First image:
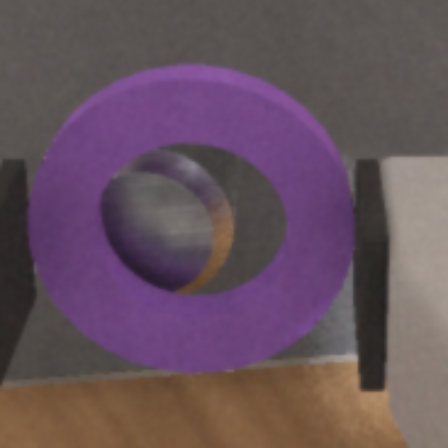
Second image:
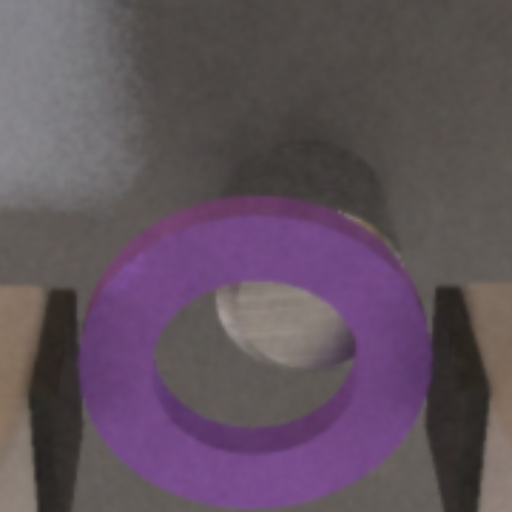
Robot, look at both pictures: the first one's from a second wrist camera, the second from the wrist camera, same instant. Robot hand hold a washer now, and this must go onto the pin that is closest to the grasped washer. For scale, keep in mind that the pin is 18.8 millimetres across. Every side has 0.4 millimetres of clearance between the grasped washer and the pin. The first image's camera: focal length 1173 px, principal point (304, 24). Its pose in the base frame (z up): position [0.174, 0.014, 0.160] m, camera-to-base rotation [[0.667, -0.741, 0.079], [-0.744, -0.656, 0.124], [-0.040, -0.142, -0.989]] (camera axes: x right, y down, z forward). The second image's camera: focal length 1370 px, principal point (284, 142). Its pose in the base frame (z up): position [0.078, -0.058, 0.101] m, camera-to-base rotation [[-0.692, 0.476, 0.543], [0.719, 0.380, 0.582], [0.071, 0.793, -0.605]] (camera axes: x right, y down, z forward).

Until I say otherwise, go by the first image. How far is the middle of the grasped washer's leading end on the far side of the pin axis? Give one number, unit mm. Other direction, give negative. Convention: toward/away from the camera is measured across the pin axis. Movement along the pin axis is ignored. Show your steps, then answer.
The first image: leading end at (195, 213), pin at (144, 235)
The second image: leading end at (255, 345), pin at (313, 305)
Let g be the gap along the axis, d the offset away from the first image's camera, and s the offset to the right in the first image
s ≈ 4.7 mm
In the first image it looks -3.5 mm out along the axis: 0.49 g + 0.87 d - 0.03 s = -3.5
In the second image it looks 3.2 mm out along the axis: 0.54 g - 0.79 d - 0.3 s = 3.2
Solving: g = 1.6 mm, d = -4.8 mm
=> -4.8
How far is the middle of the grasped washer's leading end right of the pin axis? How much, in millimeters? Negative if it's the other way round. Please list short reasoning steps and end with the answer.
Leading end at (195, 213), pin at (144, 235)
Gap along the axis ≈ 1.6 mm
Pushed straight on, it lands at (196, 206)
Its miss has a component of 44.0 px right
Scale that way ≈ 9.41 px/mm
Offset = 44.0 / 9.41 = 4.7 mm
=> 4.7
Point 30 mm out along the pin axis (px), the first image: (97, 412)
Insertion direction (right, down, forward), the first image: [0.00, -0.32, 0.95]
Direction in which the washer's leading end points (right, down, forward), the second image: [-0.04, -0.44, 0.90]
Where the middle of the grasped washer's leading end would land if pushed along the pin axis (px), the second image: (254, 336)
